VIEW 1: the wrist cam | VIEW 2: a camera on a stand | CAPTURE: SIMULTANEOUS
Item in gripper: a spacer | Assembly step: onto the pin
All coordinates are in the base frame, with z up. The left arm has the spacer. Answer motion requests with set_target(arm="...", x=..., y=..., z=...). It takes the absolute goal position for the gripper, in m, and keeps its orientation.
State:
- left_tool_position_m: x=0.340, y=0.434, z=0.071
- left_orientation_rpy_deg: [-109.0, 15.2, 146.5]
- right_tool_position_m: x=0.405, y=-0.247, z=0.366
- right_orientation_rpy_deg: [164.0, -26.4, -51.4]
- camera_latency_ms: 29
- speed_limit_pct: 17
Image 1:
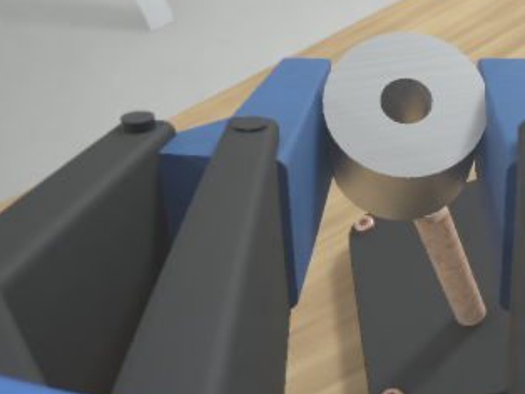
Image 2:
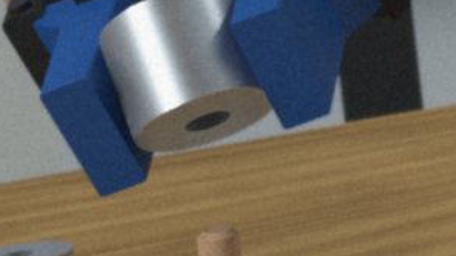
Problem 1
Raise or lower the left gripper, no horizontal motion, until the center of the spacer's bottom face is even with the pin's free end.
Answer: set_target(arm="left", x=0.340, y=0.434, z=0.052)

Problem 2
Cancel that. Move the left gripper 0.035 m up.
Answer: set_target(arm="left", x=0.340, y=0.434, z=0.106)
